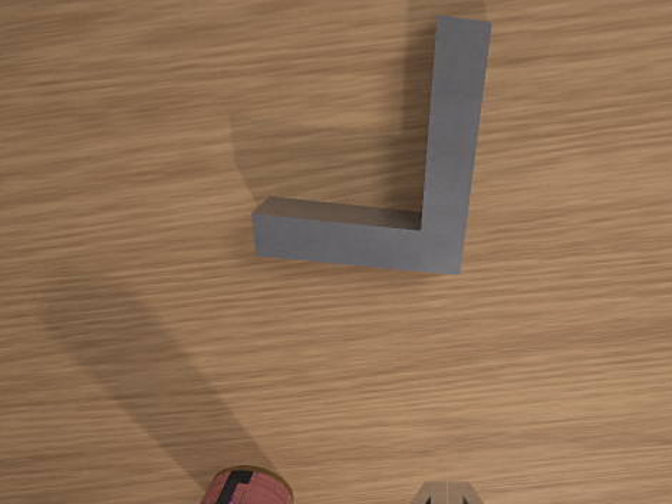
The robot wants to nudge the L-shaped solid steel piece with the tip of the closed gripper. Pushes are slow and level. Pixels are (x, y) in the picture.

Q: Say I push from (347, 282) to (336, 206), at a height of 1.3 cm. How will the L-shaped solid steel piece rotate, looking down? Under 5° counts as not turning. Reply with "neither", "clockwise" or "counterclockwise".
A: clockwise
